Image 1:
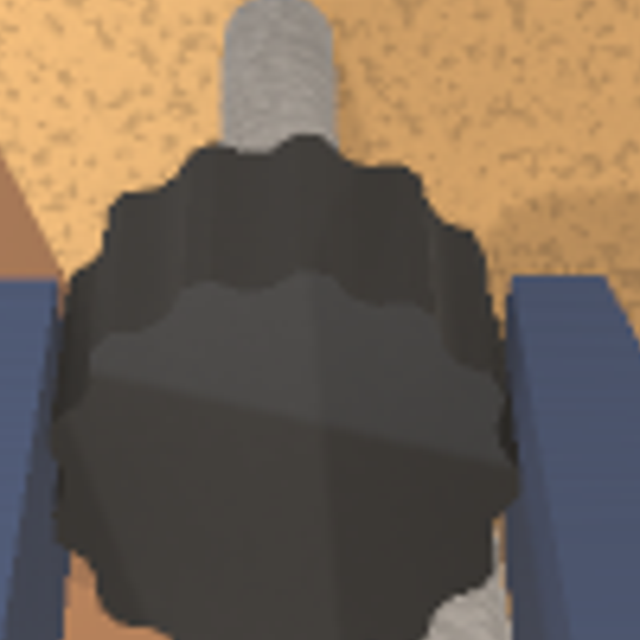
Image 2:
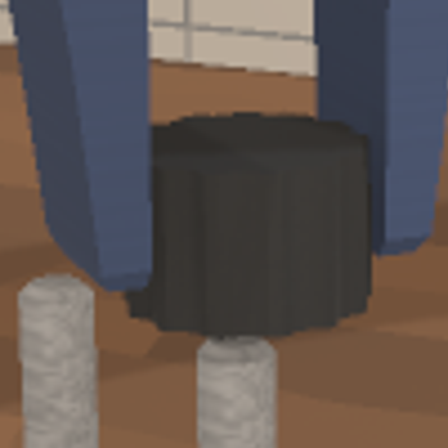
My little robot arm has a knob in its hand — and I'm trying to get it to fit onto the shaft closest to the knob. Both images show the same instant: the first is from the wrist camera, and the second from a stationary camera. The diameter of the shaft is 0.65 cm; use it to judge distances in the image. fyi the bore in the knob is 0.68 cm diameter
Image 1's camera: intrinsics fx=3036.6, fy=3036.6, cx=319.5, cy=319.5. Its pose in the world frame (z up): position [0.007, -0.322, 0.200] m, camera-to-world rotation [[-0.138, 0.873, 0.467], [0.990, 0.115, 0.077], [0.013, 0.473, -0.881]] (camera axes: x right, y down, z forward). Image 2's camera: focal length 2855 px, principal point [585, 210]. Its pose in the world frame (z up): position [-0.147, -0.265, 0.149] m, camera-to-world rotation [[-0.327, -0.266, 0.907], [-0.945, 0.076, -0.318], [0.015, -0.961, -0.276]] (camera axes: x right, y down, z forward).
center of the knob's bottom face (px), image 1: [282, 332]
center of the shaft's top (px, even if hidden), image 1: [279, 355]
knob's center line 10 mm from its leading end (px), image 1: [282, 442]
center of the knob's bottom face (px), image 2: [248, 300]
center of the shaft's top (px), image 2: [235, 339]
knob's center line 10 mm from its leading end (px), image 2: [245, 183]
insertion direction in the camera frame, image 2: [-0.02, 0.96, 0.28]
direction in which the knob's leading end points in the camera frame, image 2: [-0.02, 0.96, 0.28]
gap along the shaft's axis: 4.5 mm
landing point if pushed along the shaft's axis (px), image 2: [249, 352]
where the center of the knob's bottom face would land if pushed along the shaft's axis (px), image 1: [282, 286]
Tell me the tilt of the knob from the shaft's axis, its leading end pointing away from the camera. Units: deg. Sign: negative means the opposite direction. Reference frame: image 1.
0
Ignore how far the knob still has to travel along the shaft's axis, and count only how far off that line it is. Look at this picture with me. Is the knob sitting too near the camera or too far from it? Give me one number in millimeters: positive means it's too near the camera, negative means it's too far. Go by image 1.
+3.7 mm
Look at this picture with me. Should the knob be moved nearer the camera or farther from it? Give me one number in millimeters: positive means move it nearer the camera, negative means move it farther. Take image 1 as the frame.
-3.7 mm
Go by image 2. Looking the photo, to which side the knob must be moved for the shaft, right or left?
Left
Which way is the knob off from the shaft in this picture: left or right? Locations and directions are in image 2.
right
